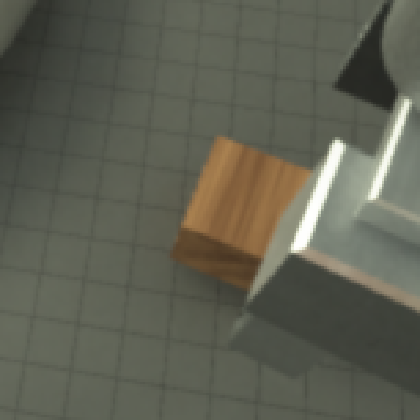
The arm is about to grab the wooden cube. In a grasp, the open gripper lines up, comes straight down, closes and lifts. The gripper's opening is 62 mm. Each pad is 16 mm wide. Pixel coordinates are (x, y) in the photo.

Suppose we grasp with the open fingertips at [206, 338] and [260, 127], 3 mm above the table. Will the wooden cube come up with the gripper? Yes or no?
Yes
